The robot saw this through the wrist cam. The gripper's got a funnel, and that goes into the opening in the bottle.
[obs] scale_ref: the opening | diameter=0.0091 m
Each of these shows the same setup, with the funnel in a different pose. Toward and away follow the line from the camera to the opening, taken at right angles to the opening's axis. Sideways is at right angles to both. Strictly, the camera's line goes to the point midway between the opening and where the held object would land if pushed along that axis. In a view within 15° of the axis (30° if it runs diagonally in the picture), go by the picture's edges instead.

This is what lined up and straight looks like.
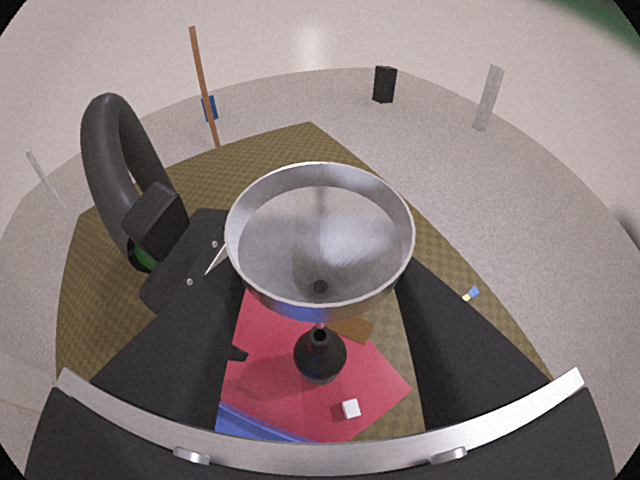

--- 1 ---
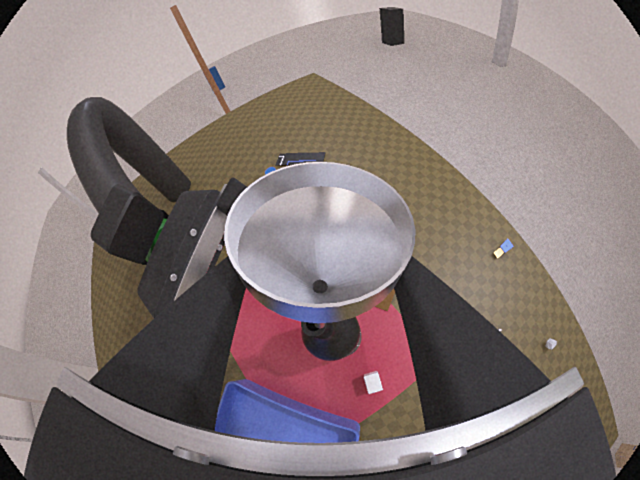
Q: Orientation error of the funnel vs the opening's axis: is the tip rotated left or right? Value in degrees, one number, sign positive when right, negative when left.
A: -10
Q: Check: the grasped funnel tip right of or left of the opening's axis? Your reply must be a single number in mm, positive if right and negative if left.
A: 4.4
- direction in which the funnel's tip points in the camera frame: [0.00, 0.62, 0.79]

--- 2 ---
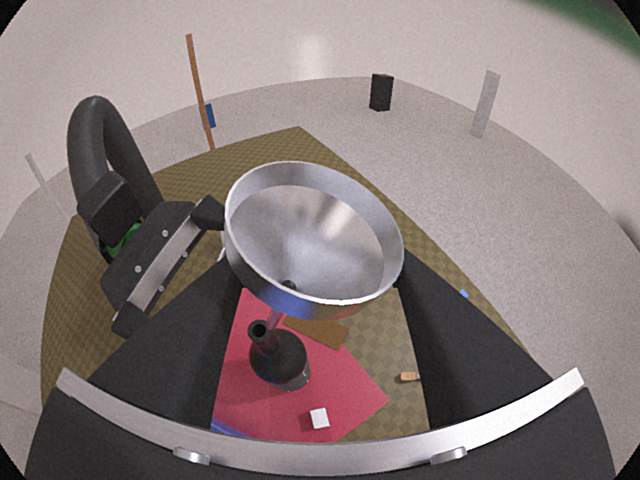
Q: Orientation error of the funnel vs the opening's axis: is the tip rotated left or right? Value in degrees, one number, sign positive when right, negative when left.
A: -15
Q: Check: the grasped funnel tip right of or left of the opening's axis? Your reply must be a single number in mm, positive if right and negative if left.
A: 7.7
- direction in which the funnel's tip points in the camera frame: [-0.33, 0.62, 0.71]

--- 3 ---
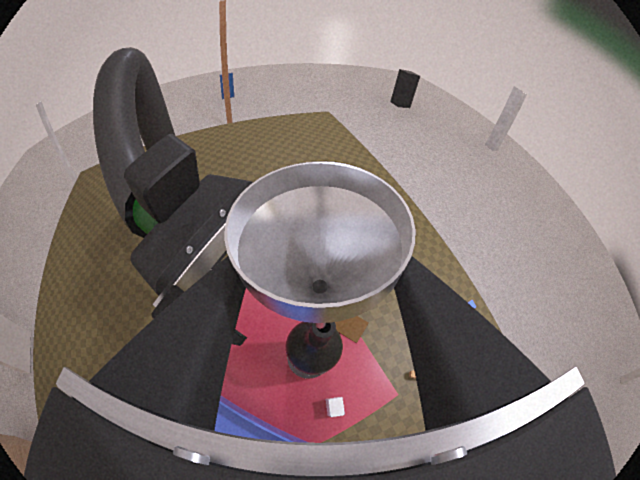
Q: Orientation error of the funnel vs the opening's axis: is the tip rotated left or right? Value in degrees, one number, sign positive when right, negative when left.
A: 6
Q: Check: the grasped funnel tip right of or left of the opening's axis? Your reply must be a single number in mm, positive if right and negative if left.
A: -2.9
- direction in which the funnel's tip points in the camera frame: [0.00, 0.62, 0.79]
